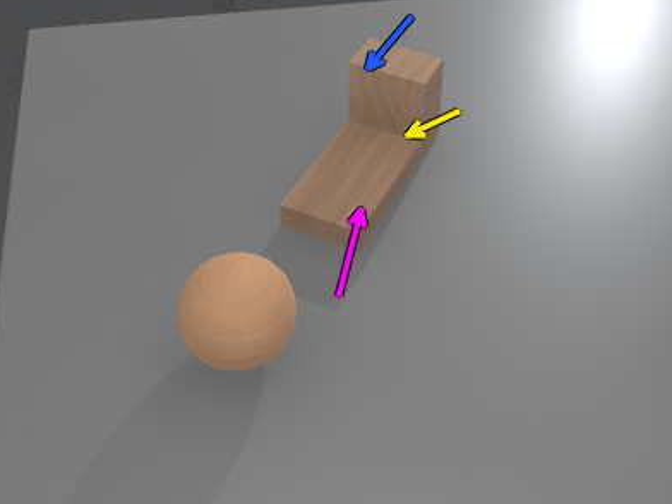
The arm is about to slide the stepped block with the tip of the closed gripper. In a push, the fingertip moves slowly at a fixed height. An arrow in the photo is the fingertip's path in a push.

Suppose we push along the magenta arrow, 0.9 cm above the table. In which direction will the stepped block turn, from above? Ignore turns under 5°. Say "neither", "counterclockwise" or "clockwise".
neither
